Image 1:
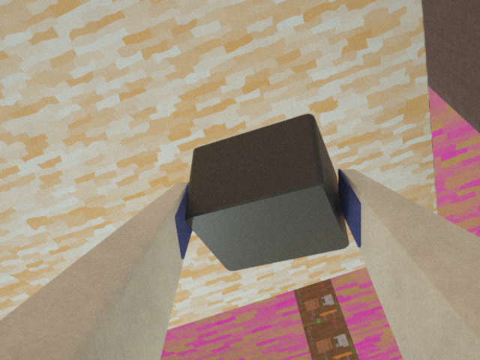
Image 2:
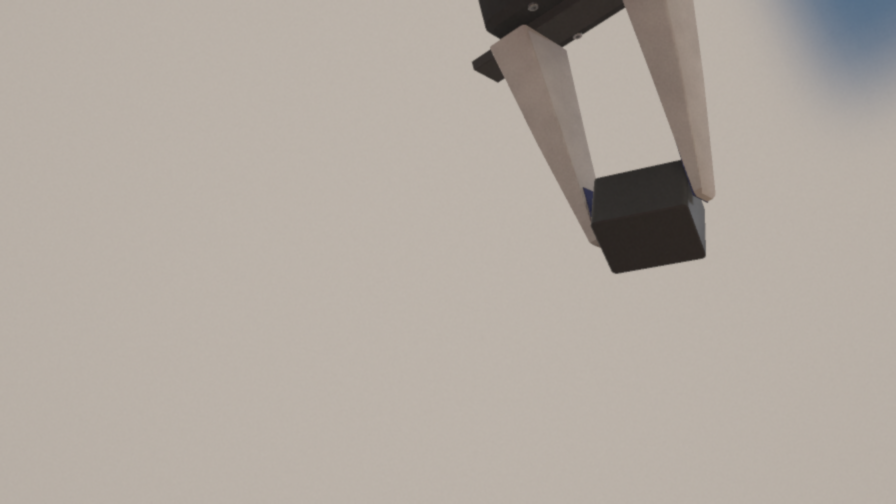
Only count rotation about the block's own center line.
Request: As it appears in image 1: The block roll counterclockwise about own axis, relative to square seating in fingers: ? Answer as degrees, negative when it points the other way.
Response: 18
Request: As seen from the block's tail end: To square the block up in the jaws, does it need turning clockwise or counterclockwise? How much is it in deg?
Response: 18° clockwise
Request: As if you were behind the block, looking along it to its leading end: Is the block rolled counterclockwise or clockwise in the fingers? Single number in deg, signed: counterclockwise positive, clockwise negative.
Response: 18
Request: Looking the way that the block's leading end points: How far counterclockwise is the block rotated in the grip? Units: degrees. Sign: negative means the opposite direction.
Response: 18
